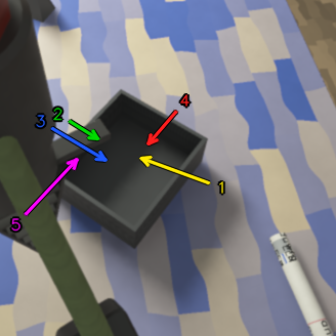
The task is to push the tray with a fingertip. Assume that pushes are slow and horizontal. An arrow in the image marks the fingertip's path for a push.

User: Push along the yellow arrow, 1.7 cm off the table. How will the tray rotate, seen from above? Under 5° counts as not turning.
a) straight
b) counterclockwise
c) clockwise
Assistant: b
